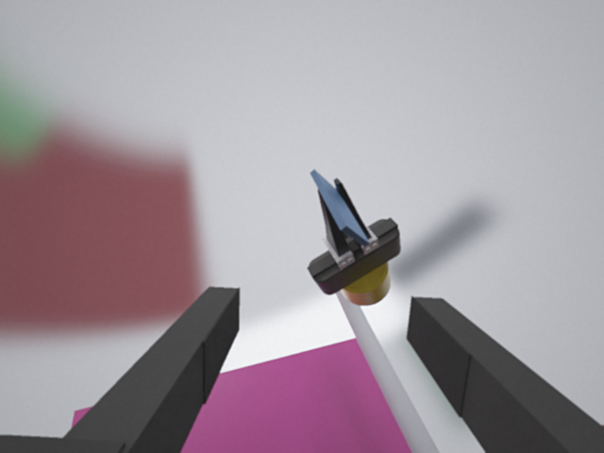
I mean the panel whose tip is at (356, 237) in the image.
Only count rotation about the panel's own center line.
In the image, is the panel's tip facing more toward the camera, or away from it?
Toward

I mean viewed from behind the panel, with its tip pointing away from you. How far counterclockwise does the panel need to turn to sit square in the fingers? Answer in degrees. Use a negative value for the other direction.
20
